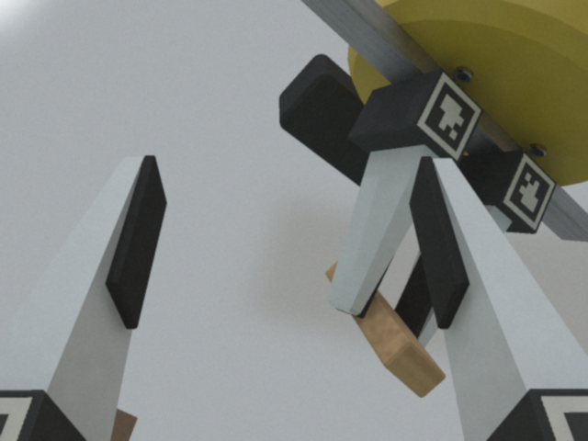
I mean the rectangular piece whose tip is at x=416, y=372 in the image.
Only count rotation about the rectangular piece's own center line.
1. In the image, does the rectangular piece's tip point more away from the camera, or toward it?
Toward
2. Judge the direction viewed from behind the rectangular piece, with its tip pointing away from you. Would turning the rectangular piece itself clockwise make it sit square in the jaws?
Yes
